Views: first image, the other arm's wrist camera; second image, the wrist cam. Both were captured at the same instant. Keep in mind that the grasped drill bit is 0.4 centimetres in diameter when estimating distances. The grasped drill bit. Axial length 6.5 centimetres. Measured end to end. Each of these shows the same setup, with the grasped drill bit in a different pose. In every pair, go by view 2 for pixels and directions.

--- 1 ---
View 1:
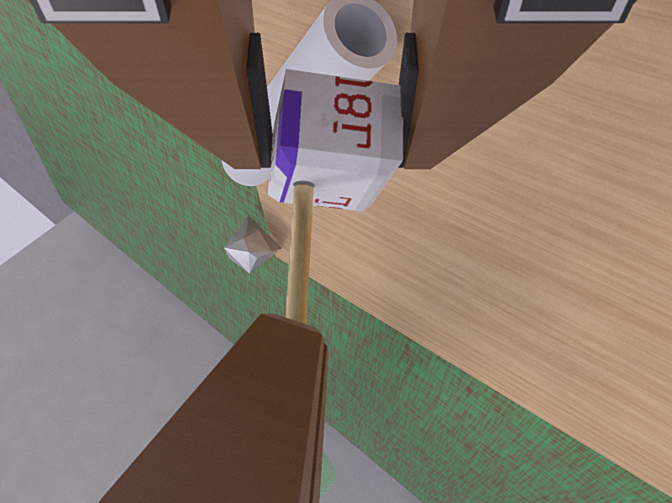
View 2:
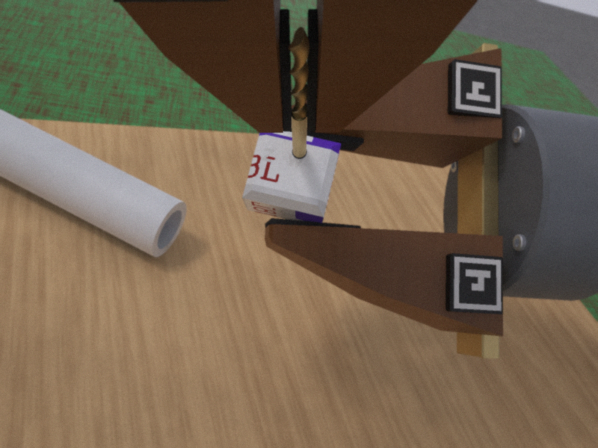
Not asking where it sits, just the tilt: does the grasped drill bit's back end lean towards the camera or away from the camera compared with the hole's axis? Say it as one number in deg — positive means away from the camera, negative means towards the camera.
0
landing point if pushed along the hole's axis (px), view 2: (299, 151)

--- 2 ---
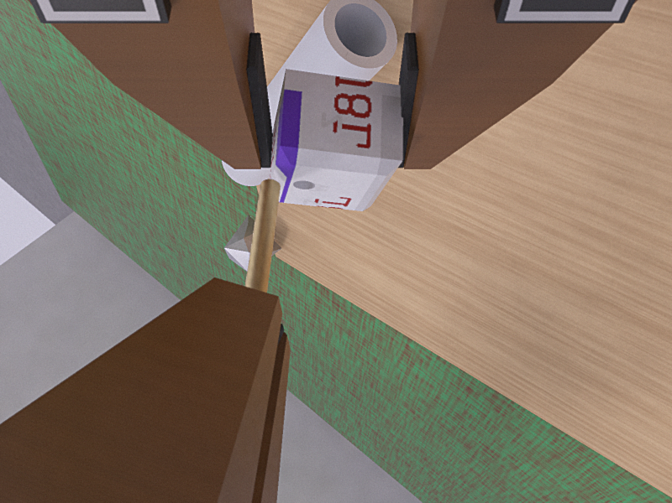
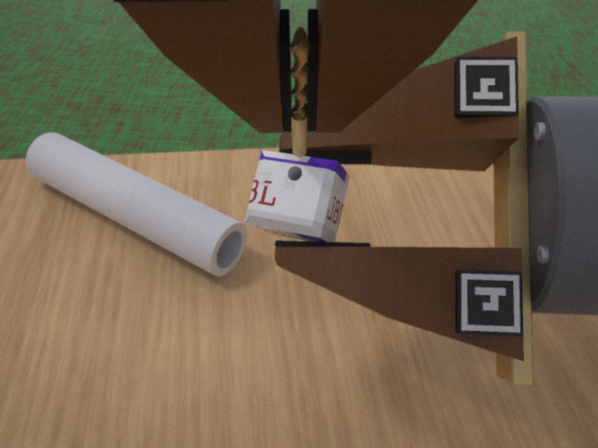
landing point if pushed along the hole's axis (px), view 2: (300, 152)

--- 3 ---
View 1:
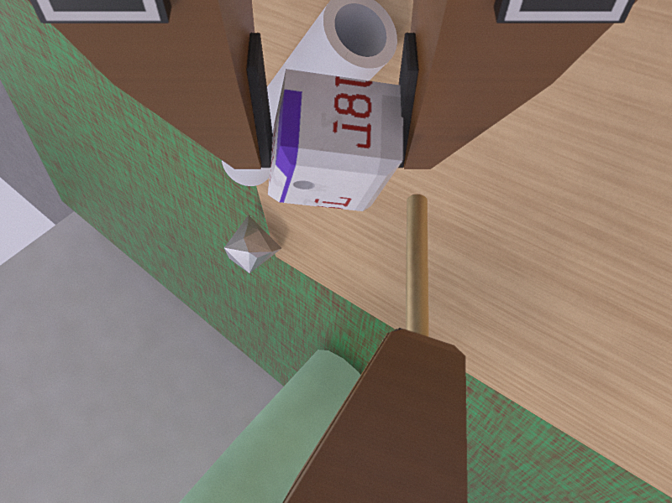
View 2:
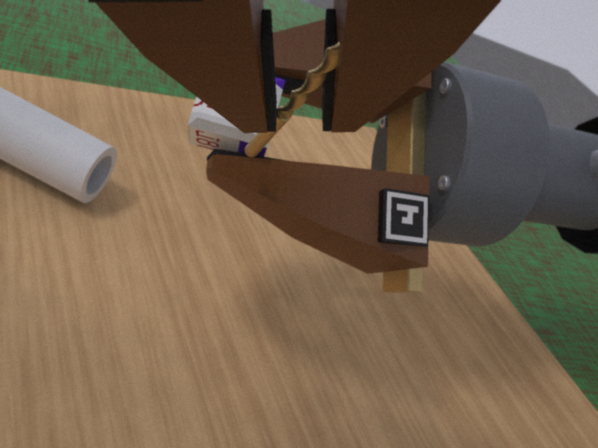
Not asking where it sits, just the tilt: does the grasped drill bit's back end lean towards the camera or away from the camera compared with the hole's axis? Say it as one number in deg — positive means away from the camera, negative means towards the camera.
2
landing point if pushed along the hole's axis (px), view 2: (250, 154)

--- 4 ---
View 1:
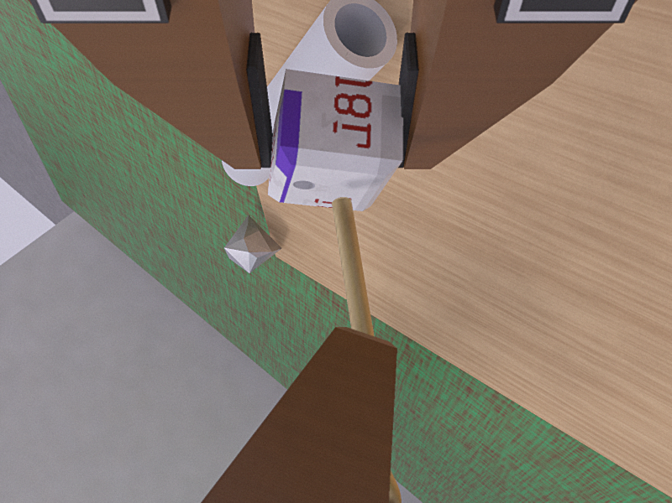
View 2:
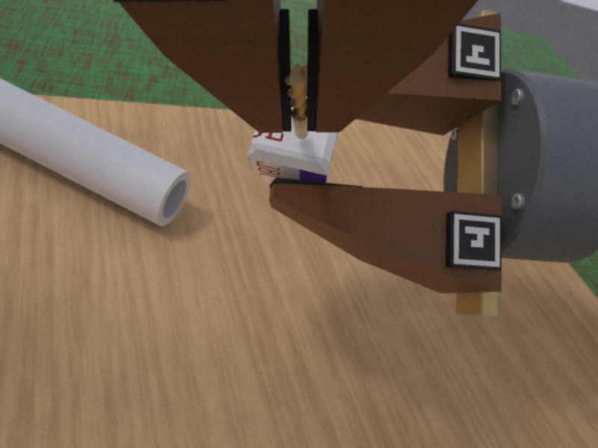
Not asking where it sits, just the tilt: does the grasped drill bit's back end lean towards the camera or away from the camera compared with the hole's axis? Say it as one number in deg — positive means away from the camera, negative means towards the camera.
-11
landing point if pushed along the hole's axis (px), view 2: (301, 135)
